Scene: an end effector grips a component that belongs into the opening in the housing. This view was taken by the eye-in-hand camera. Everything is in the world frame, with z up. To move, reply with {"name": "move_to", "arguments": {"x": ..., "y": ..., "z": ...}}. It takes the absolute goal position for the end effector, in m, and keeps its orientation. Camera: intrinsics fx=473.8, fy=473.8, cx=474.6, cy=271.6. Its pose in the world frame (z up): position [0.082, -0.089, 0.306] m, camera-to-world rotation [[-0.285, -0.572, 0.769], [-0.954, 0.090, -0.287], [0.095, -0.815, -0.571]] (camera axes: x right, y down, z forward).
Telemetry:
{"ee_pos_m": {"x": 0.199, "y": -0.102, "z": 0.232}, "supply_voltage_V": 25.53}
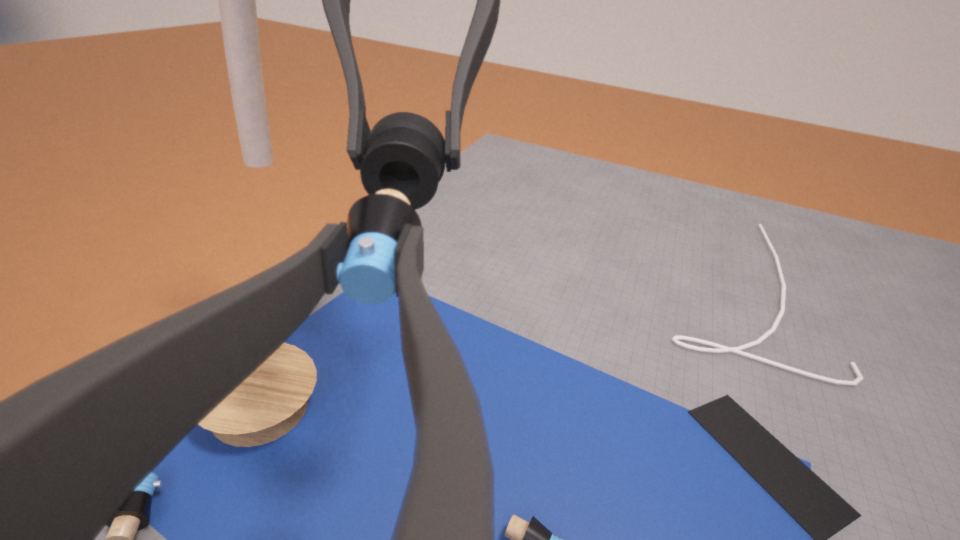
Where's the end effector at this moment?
{"x": 0.199, "y": -0.102, "z": 0.232}
